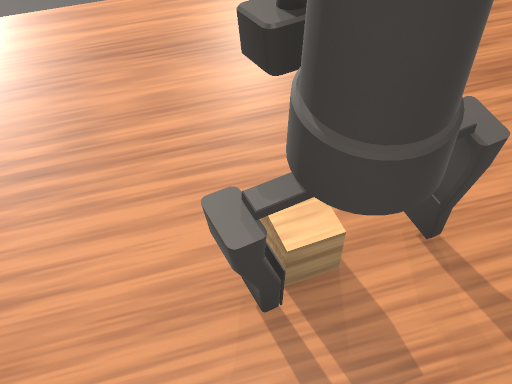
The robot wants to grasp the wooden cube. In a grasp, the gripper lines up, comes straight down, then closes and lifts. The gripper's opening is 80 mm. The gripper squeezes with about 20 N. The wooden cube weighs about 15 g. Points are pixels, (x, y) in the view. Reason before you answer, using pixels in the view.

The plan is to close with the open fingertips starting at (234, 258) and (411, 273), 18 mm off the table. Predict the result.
Way in: clear.
The fingers overlap it by 11 mm from their tips.
They meet a corner or a slope.
That's too steep for friction to hold.
Answer: It slips out as the fingers close.
